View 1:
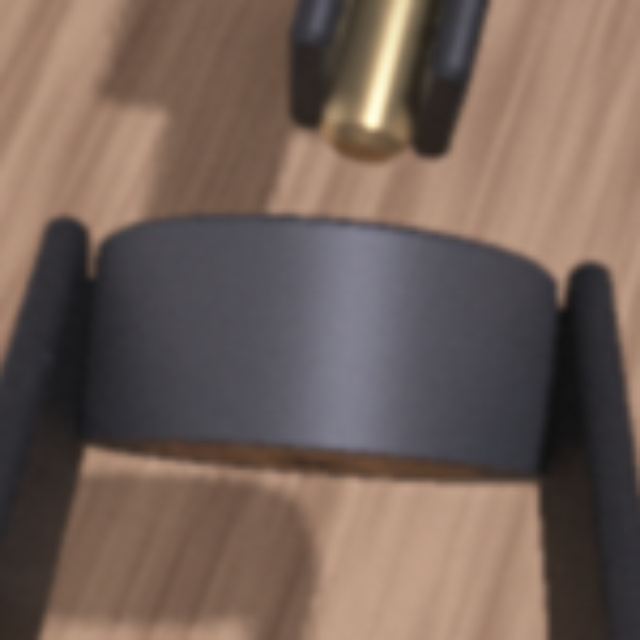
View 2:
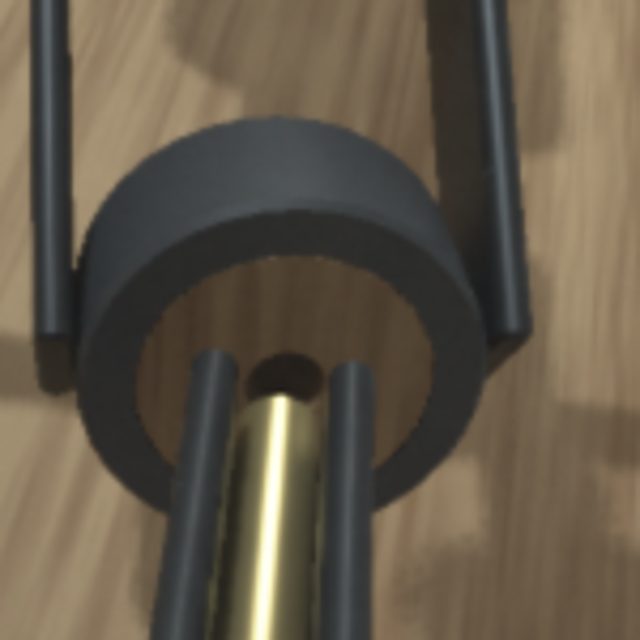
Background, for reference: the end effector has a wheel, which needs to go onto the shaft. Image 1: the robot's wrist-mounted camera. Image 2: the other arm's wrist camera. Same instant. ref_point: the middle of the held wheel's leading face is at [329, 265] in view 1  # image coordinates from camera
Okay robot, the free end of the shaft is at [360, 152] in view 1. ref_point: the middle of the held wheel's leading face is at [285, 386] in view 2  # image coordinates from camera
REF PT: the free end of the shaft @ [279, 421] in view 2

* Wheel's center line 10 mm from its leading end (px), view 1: [320, 374]
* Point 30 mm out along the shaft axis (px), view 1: [277, 477]
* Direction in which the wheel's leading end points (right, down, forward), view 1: [0.08, -0.99, 0.14]
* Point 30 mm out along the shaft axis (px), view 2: [294, 244]
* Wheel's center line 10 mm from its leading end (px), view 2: [275, 331]
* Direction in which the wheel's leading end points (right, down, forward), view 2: [0.14, 0.60, -0.79]
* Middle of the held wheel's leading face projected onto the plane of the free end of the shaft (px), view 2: [280, 450]
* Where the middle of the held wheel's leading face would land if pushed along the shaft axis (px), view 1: [355, 164]

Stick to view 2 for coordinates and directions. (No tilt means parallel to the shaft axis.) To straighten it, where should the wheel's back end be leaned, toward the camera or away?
It should be leaned toward the camera.

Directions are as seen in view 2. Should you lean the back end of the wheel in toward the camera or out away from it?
toward

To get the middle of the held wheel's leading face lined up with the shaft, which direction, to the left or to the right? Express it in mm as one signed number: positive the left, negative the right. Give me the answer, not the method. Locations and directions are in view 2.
0

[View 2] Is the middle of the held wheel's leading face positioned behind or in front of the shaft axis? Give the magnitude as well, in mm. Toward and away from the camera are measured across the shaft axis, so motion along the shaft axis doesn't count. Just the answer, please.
Behind, 4 mm

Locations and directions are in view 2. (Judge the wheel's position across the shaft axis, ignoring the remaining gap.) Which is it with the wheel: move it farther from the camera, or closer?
Move it closer to the camera, 4 mm.
